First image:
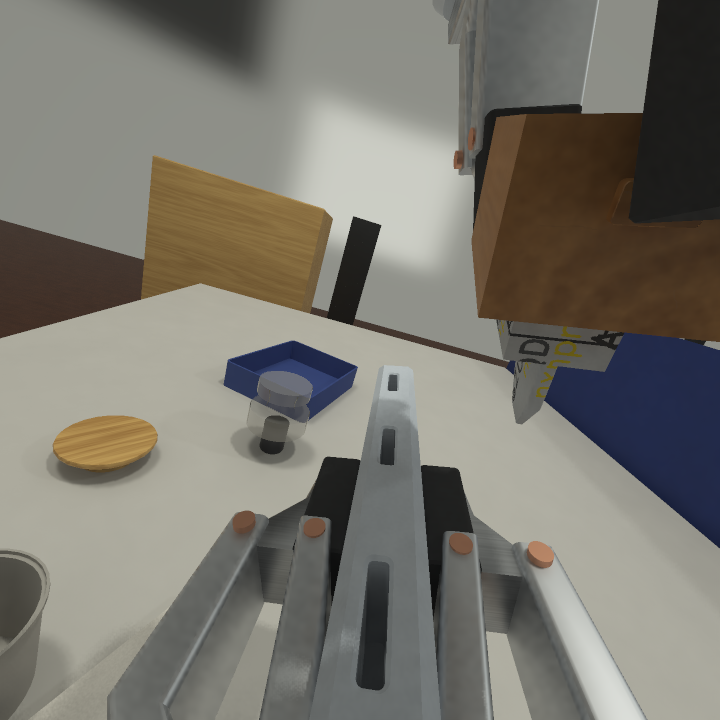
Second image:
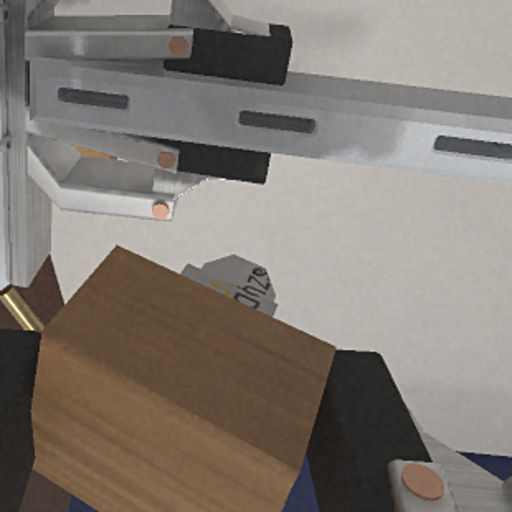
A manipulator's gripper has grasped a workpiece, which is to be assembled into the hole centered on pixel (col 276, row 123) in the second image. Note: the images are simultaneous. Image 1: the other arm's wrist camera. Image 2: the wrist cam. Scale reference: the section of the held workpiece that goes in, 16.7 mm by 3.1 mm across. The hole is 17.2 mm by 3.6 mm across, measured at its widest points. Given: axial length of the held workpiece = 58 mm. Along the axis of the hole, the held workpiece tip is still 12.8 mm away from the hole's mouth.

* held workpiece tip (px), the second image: x=248, y=263
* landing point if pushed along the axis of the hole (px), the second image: x=247, y=234
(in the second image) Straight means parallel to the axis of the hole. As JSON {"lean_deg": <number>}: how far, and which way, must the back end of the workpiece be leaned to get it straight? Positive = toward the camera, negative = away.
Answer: {"lean_deg": -4}
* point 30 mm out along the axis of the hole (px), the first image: x=394, y=333
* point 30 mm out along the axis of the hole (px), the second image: x=287, y=181
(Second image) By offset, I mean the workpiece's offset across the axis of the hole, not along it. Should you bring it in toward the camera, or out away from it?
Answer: In toward the camera
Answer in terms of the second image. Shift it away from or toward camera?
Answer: Toward
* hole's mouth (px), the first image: x=388, y=443
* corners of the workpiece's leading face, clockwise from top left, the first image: x=511, y=399, x=518, y=400, x=522, y=424, x=515, y=423
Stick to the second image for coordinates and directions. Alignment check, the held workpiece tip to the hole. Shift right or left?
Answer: right
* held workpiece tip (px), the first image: x=517, y=411
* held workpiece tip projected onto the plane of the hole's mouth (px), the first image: x=508, y=457
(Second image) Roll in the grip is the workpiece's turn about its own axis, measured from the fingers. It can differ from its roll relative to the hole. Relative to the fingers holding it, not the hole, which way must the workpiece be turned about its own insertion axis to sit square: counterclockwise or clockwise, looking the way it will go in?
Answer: Counterclockwise
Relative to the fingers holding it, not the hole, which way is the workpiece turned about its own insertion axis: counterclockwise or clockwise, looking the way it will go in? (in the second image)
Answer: Clockwise
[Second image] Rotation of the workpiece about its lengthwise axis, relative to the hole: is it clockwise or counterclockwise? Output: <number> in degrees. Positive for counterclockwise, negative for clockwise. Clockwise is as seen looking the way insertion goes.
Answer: -7
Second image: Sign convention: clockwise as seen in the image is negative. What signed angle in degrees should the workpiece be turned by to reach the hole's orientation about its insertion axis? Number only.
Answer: 7
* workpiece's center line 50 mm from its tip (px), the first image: x=599, y=176
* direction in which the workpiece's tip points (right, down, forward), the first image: [0.01, 0.82, 0.57]
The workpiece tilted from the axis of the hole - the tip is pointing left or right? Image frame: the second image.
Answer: right
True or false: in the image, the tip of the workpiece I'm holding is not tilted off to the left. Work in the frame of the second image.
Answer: True
